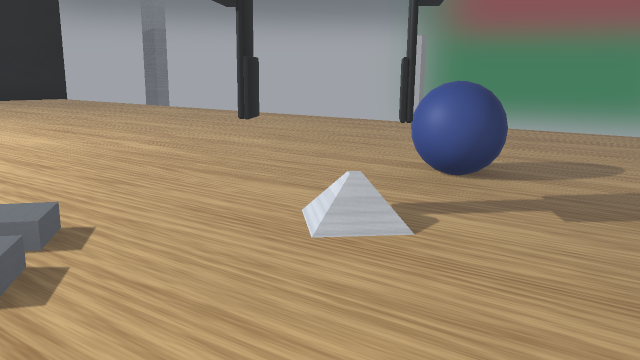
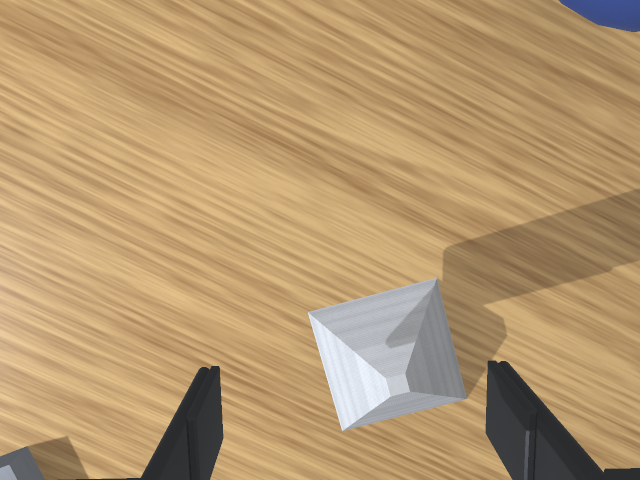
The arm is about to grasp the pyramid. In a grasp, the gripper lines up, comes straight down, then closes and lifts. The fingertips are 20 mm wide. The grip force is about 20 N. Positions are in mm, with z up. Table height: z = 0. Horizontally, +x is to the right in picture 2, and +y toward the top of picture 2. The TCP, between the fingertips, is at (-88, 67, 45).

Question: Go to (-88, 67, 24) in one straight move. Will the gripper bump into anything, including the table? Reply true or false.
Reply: false

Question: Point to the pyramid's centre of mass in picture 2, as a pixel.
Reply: (390, 363)
